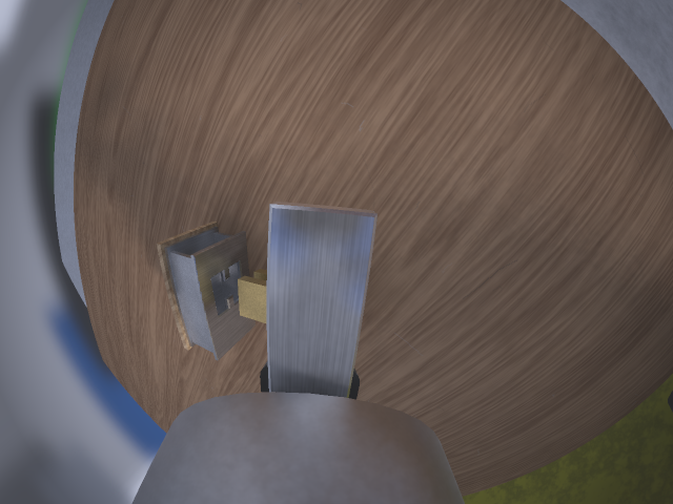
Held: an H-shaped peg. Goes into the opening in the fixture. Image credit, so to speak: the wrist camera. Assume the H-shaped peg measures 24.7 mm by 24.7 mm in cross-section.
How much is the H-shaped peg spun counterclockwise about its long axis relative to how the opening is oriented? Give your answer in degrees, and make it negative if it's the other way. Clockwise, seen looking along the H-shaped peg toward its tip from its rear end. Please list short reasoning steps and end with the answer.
Across its tip, its midline runs from [249, 273] to [250, 308]
Matched to the opening, that would run from [247, 274] to [252, 307]
So it's rolled about 8° clockwise
So: -8
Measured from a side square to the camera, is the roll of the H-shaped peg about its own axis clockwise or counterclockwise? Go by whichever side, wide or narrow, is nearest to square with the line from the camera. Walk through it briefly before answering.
Across its tip, its midline runs from [249, 273] to [250, 308]
Square to the camera, that would run from [254, 273] to [245, 309]
So it's rolled about 28° counterclockwise
So: Counterclockwise
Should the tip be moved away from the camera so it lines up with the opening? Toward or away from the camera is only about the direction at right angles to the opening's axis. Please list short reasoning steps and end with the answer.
Tip at [250, 291], opening at [229, 288]
Gap along the axis ≈ 14.0 mm
Pushed straight in, it lands at [234, 286]
Its miss has a component of 3.9 px away from the camera
Scale that way ≈ 0.9 px/mm
Offset = 3.9 / 0.9 = 4.3 mm
So: No
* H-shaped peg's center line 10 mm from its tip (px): [262, 294]
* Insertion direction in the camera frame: [-0.94, -0.17, 0.31]
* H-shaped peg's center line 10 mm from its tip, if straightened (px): [262, 294]
